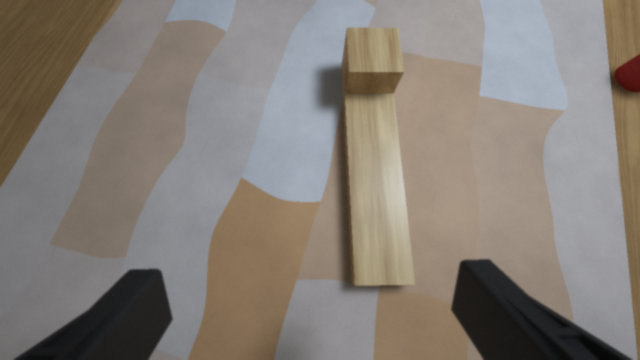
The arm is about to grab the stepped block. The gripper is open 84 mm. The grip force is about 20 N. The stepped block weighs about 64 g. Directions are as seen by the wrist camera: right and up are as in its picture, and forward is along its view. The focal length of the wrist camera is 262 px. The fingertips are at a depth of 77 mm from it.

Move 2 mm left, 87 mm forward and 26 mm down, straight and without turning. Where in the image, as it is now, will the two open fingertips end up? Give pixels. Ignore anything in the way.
[245, 275] and [380, 271]

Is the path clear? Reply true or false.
false
